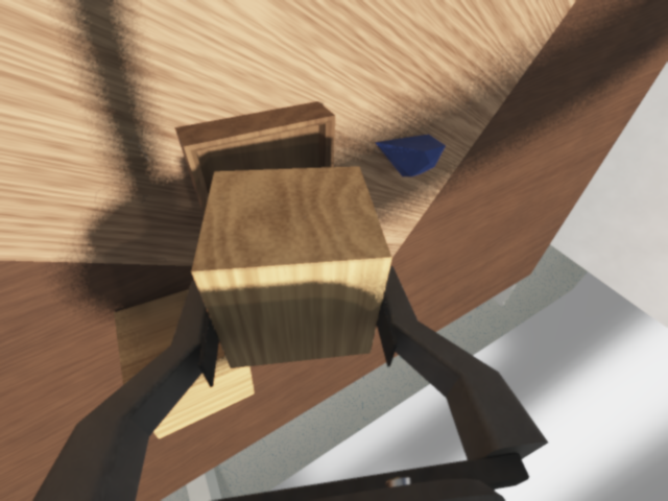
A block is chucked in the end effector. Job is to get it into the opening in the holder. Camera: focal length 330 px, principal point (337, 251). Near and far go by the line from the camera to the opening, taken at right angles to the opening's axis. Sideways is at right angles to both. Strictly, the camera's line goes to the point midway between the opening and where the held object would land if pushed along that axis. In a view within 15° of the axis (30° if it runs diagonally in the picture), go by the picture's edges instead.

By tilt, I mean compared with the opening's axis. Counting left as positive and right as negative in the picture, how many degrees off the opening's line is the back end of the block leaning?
19°
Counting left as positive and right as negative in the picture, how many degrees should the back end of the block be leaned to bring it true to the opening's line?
-19°
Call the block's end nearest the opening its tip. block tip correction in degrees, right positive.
-19
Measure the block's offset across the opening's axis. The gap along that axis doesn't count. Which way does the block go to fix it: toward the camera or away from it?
Toward the camera, 1.7 mm.
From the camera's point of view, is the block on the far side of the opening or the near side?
The far side
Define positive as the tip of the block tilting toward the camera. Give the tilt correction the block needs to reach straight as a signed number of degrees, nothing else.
10
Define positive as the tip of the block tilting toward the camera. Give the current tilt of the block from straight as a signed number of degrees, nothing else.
-10
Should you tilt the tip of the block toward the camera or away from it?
toward
